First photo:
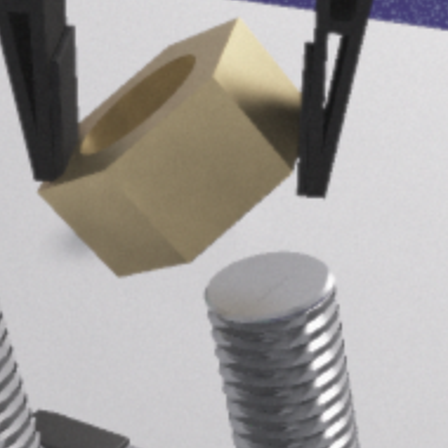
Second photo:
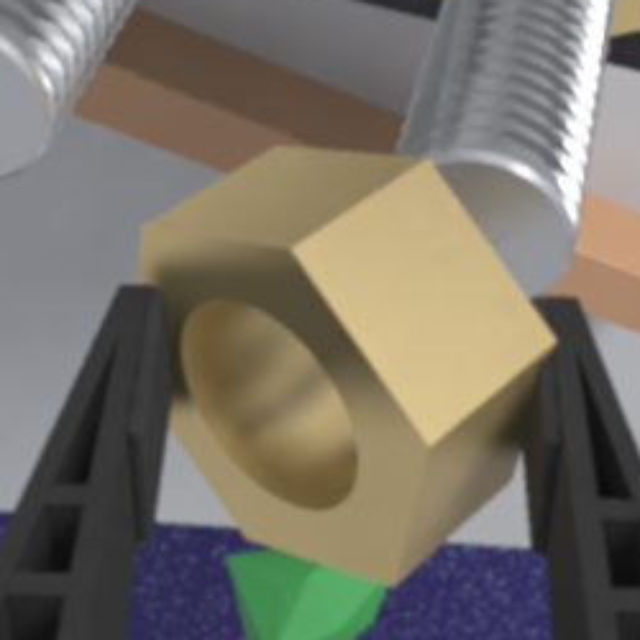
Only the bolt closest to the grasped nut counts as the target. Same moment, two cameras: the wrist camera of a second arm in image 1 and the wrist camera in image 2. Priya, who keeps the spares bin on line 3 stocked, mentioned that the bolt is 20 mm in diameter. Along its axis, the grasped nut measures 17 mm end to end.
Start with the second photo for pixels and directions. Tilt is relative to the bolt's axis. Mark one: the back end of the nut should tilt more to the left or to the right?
right
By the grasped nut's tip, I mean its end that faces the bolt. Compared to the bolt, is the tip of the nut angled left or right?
Right.
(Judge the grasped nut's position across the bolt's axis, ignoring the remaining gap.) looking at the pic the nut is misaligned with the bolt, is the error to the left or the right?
to the left
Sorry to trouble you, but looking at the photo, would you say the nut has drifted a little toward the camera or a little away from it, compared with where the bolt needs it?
toward
